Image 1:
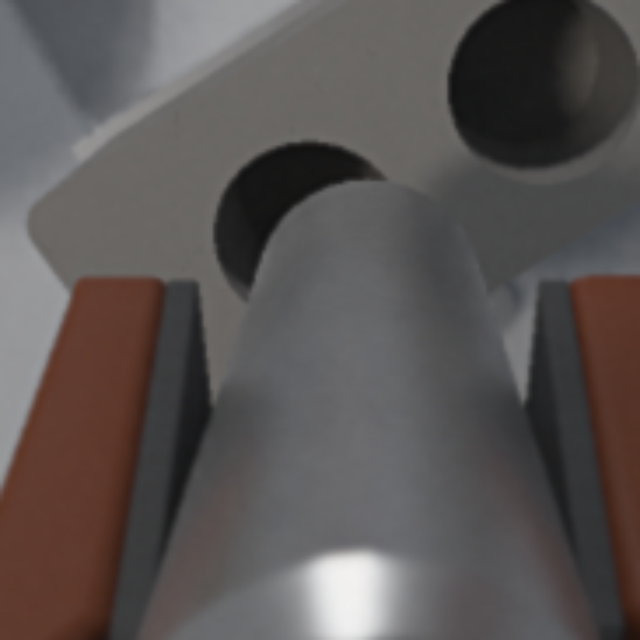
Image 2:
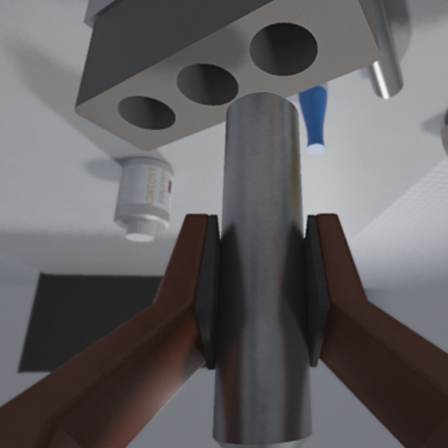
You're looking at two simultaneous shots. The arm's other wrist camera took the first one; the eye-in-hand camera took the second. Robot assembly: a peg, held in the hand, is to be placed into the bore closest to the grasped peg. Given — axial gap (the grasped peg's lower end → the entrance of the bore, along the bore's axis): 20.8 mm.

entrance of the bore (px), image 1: [310, 236]
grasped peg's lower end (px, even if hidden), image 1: [369, 283]
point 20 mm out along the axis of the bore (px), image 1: [302, 285]
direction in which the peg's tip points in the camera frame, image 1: [-0.06, -0.25, 0.97]
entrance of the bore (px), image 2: [283, 51]
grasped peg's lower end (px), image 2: [262, 111]
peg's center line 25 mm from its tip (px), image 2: [262, 196]
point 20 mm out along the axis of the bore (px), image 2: [285, 108]
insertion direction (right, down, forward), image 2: [-0.02, -0.93, 0.36]
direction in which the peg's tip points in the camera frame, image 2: [-0.02, -0.93, 0.36]
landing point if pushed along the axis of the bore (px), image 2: [262, 51]
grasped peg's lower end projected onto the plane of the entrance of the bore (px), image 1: [368, 232]

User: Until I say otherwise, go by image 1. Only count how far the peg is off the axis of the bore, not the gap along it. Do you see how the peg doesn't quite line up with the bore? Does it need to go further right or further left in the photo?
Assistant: It needs to go further left.
